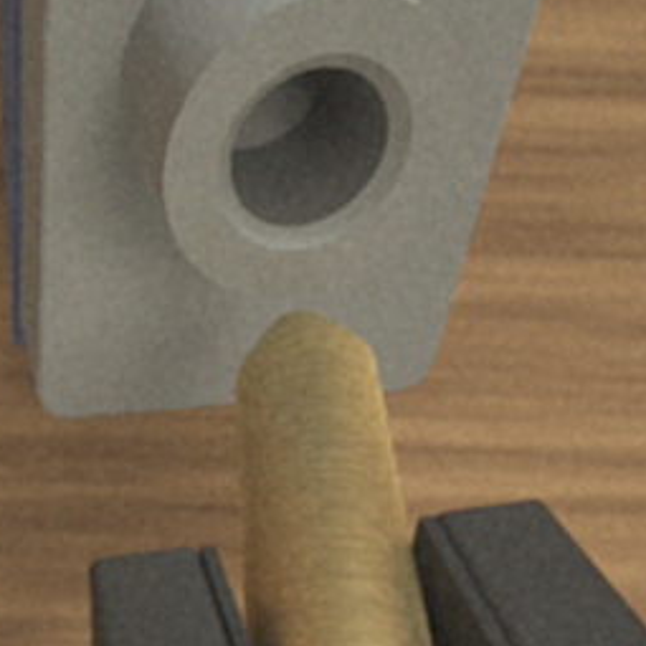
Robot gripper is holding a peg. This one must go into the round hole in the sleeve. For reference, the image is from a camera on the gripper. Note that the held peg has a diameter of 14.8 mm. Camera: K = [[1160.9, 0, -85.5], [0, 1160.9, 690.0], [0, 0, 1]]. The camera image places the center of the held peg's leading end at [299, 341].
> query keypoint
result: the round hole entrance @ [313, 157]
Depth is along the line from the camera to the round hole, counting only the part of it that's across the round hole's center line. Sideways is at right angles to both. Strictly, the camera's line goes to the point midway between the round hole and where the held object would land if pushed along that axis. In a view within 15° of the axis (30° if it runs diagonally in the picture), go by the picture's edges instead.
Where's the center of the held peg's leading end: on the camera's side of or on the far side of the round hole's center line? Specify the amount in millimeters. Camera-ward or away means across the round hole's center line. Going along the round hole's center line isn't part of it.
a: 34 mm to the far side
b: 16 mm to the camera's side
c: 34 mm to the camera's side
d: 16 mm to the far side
d
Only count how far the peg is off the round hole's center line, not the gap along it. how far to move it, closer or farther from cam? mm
closer, 16 mm
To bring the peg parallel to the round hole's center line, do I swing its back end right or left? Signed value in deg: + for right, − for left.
10
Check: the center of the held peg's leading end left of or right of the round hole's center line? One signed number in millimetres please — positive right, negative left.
-11
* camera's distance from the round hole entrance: 13.8 cm
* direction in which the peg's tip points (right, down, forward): [0.16, -0.74, 0.66]
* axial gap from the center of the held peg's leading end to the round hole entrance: 3 mm
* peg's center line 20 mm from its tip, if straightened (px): [355, 442]
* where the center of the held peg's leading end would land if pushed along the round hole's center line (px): [292, 327]
